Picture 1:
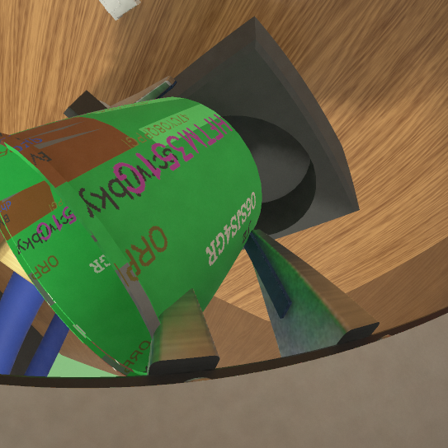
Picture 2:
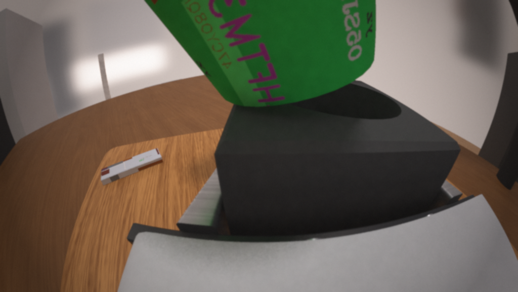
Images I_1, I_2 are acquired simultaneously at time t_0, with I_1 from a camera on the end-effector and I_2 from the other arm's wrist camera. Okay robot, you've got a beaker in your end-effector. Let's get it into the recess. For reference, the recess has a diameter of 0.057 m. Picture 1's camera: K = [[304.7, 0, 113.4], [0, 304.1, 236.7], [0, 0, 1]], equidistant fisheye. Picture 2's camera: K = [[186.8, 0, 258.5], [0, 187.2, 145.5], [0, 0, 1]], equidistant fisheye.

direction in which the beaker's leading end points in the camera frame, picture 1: [0.73, -0.53, 0.43]
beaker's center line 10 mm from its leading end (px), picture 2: [283, 31]
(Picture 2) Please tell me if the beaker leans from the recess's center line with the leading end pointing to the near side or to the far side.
far side
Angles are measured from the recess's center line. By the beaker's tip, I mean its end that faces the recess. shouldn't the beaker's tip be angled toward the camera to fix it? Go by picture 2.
yes
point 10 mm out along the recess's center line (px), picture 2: [337, 67]
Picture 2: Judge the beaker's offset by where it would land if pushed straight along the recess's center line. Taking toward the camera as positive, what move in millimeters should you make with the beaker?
-12 mm
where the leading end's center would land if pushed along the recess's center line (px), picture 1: [193, 156]
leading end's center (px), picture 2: [292, 58]
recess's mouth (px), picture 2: [334, 91]
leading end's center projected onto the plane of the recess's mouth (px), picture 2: [291, 93]
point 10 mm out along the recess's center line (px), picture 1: [237, 203]
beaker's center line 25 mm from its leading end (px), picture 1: [132, 216]
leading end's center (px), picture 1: [185, 178]
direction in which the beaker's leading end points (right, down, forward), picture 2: [0.36, 0.66, 0.66]
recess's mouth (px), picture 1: [239, 185]
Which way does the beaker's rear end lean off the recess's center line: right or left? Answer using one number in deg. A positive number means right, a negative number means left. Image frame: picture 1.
-24
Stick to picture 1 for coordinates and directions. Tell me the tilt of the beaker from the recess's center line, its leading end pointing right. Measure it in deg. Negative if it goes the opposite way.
24
